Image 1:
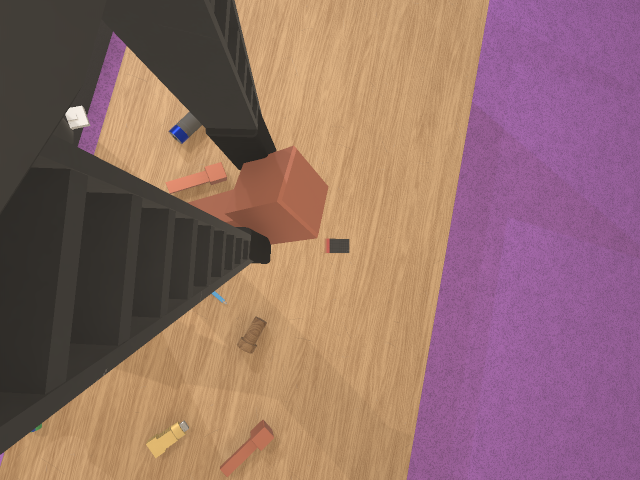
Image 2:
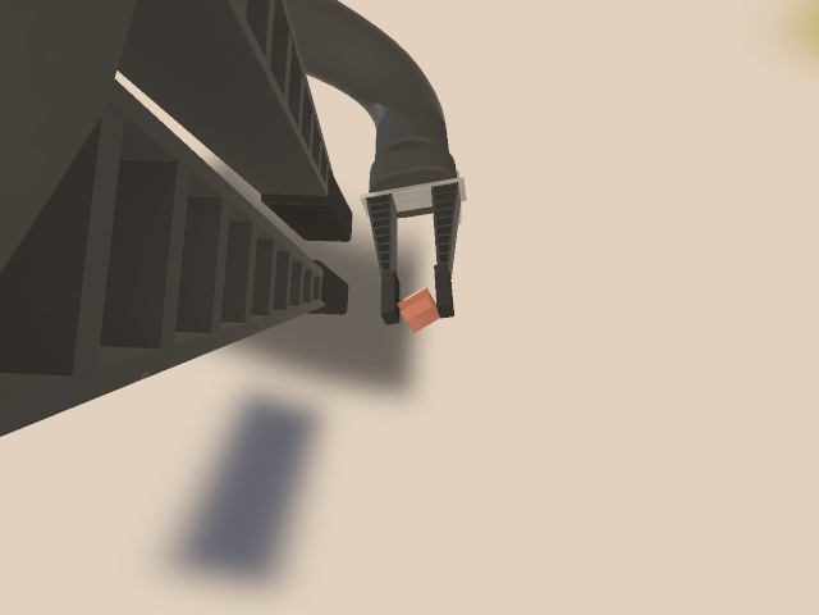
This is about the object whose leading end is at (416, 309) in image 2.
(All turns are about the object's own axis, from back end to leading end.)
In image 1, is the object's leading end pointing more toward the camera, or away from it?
away
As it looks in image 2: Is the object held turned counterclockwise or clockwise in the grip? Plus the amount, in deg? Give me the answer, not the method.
23 deg counterclockwise
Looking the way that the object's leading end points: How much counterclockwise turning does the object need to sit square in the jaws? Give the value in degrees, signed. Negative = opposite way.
23
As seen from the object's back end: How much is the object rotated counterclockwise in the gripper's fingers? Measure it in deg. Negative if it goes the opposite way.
-23
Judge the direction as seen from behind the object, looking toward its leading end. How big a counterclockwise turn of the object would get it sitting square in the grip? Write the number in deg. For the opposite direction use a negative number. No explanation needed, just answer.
23
